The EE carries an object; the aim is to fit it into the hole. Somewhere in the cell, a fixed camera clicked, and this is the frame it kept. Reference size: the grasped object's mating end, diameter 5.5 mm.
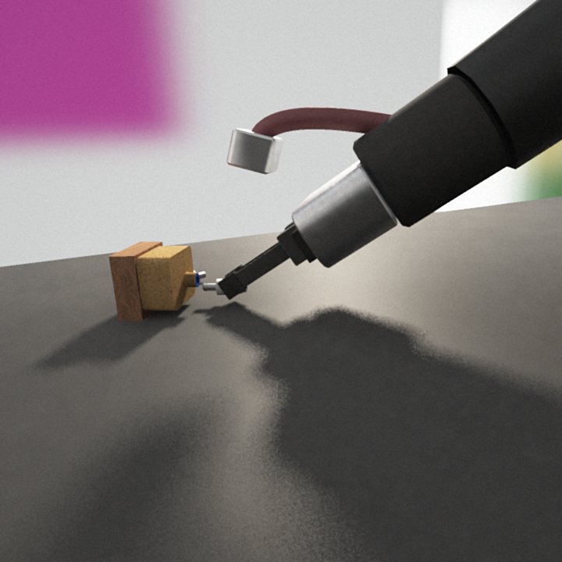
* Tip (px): [203, 287]
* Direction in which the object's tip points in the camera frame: [-1.00, 0.02, 0.08]
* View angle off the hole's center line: 70°
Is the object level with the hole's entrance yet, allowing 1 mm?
Yes
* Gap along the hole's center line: 0 mm
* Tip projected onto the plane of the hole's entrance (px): [202, 287]
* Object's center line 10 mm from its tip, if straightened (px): [215, 287]
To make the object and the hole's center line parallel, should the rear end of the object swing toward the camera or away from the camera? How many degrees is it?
Hard to tell from this view: somewhere between 17° toward and 15° away. A closer look or another angle would help.
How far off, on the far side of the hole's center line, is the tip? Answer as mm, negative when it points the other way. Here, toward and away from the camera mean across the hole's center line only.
11
